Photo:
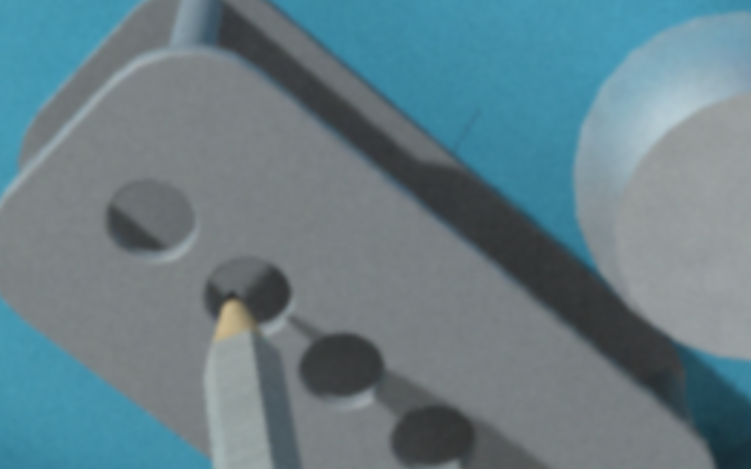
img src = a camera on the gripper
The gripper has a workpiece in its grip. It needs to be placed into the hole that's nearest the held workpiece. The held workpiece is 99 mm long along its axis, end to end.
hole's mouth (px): [249, 298]
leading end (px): [231, 294]
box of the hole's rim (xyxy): [206, 260, 292, 335]
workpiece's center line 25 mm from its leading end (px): [252, 431]
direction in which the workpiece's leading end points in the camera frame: [-0.15, -0.31, 0.94]
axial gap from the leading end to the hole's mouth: 4 mm
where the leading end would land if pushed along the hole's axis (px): [234, 274]
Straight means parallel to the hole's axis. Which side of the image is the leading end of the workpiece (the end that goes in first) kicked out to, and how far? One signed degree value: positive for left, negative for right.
8°
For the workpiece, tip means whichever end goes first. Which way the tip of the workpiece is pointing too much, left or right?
It points too much to the left.
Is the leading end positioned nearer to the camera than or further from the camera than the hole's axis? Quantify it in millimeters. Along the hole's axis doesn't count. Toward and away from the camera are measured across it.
nearer, 3 mm
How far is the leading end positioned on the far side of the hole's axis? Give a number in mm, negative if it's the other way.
-3
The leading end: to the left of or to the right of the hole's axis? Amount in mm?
left, 2 mm
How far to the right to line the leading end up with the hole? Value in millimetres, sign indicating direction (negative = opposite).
+2
